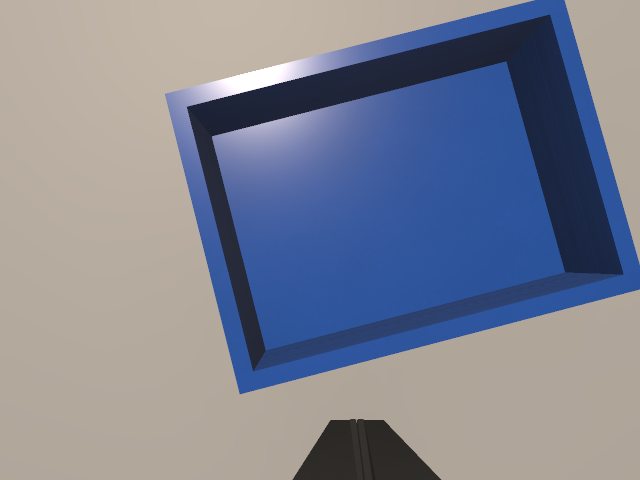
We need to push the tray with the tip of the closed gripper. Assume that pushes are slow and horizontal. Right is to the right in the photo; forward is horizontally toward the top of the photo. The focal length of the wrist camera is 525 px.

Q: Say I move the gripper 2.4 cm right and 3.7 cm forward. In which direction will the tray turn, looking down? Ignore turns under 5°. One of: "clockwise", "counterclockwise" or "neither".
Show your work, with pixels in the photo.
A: The push goes from [356, 429] to [445, 288].
In the photo, it goes mostly up.
The center of mass is at [391, 200]. Projected to the push's height, it's at [388, 203].
The push's line passes right of the center of mass.
Pushing up, right of the center of mass, turns it counterclockwise.
Answer: counterclockwise
